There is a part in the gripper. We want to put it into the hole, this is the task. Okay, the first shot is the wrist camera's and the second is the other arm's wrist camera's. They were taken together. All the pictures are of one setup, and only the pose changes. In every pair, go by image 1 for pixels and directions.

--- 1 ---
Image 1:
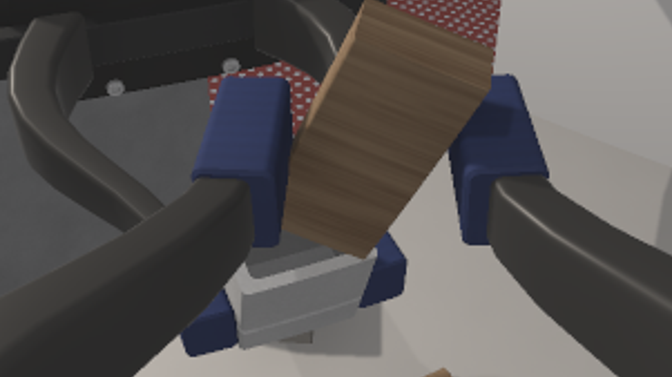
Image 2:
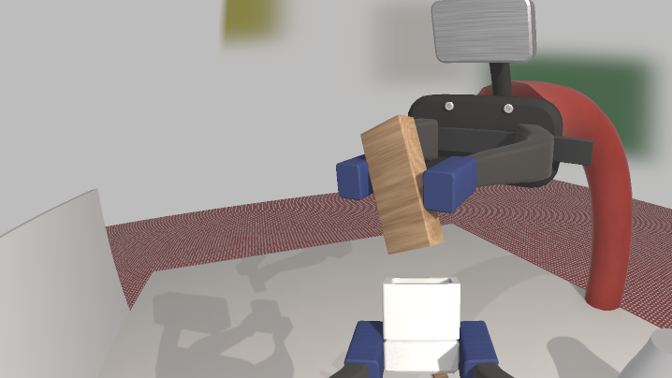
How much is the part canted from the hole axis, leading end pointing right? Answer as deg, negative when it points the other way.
-12
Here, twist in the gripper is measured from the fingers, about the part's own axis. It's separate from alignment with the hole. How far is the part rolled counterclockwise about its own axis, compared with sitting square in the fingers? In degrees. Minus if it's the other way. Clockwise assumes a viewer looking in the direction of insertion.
-11
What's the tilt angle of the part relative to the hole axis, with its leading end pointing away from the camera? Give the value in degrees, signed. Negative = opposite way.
-7
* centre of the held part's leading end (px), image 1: (317, 220)

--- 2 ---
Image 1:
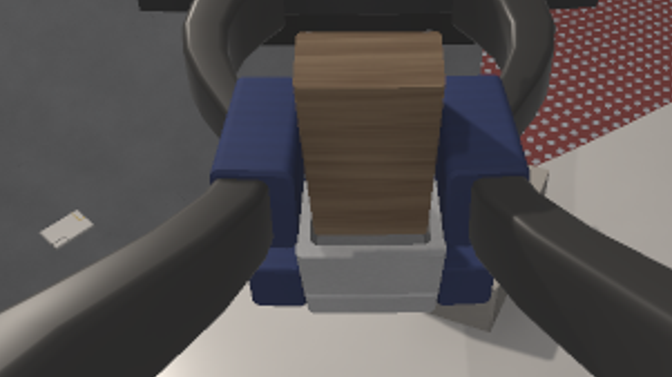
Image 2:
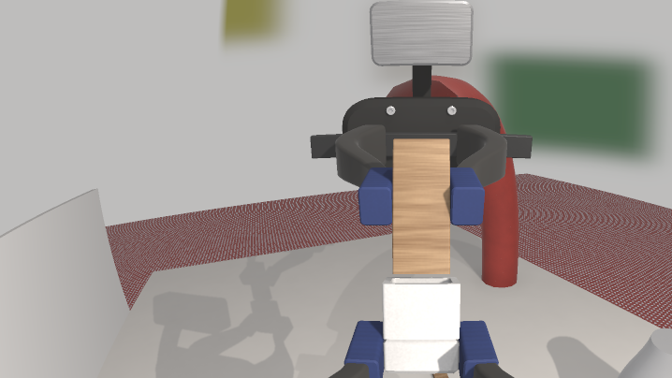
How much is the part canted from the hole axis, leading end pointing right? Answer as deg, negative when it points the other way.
0
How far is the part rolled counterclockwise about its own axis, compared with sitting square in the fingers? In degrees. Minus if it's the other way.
0
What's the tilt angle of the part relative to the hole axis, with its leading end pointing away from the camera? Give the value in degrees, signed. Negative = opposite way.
0
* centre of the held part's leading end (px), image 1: (370, 212)

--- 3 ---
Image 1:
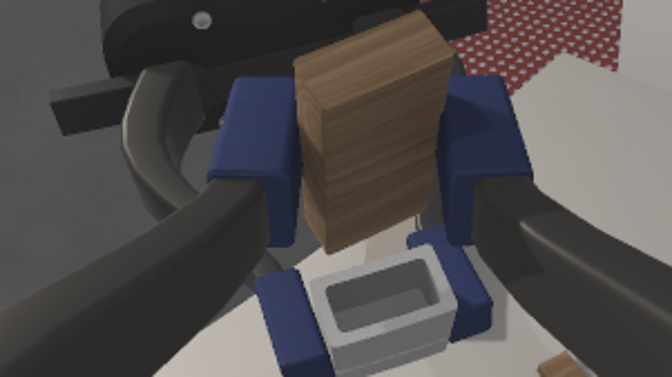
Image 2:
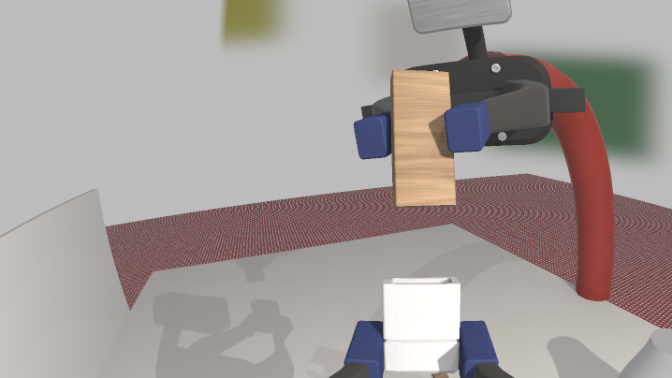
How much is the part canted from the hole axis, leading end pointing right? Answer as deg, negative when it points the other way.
-2
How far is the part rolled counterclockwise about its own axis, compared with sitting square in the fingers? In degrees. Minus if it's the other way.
28
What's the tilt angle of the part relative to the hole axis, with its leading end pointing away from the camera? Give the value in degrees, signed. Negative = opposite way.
-1
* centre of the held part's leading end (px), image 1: (365, 213)
